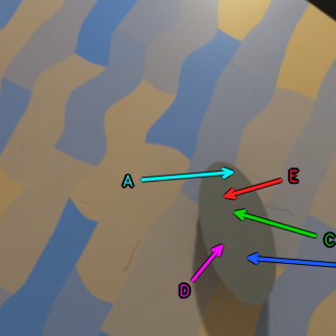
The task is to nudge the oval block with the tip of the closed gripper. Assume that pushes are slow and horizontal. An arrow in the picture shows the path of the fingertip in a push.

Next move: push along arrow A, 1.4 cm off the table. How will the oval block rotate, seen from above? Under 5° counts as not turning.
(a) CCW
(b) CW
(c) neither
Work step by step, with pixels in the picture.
The push goes from [142, 179] to [231, 172].
In the picture, it goes mostly right.
The center of mass is at [234, 228].
The push's line passes above the center of mass.
Pushing right, above the center of mass, turns it clockwise.
Answer: b
